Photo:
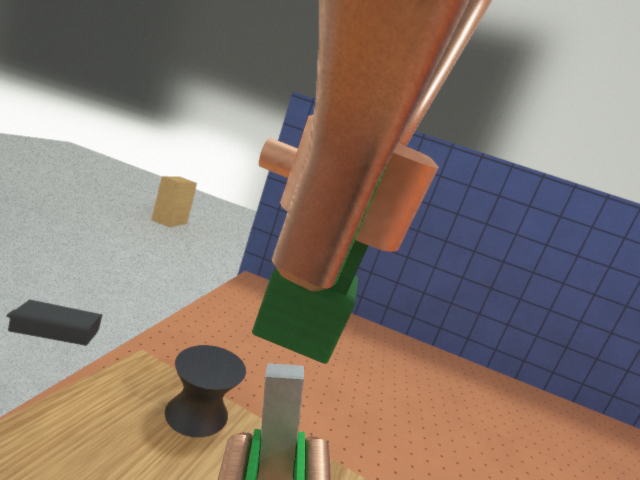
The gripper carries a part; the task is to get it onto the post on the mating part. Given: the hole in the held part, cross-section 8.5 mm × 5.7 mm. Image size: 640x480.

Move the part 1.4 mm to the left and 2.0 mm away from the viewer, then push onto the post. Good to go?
Not yet. Swing the part's rear end 13° to the left and 13° away from the viewer, pivoting on its leading end. Twist it 10° anticlockwise, as seen from its rear end. Then make that move, and push it straight on.
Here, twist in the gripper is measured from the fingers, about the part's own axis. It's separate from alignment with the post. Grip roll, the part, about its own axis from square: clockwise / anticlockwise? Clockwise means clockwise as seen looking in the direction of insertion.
Anticlockwise
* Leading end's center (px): [296, 330]
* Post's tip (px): [285, 371]
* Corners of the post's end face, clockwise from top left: [267, 363], [304, 365], [304, 379], [265, 376]
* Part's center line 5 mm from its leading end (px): [304, 310]
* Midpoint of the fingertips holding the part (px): [324, 251]
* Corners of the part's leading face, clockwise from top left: [269, 300], [335, 327], [327, 366], [249, 334]
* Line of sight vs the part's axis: 53°
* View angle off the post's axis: 58°
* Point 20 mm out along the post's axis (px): [293, 279]
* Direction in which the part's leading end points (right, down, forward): [-0.33, 0.86, 0.38]
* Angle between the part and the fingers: 0°
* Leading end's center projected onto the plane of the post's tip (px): [291, 377]
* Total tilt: 18°
